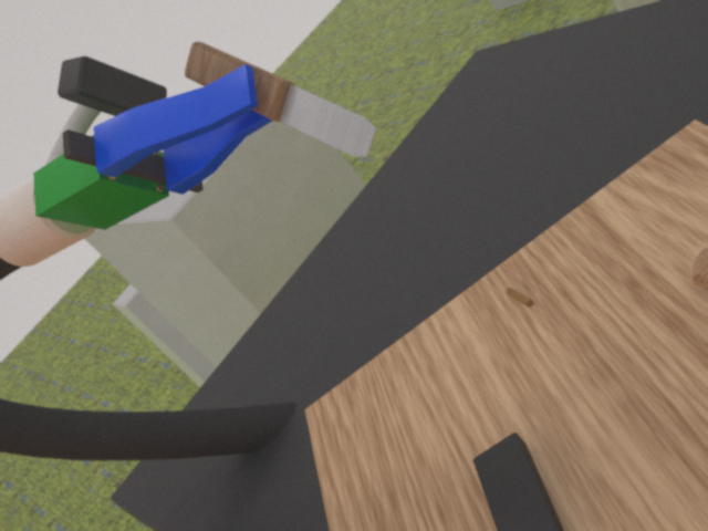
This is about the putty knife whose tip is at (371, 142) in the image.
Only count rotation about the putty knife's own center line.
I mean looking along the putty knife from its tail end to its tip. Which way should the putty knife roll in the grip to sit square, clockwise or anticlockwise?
Anticlockwise
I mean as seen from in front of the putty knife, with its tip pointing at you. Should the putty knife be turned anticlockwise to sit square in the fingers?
No
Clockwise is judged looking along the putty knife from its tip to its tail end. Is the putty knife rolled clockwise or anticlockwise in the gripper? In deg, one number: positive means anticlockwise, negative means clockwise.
8.5
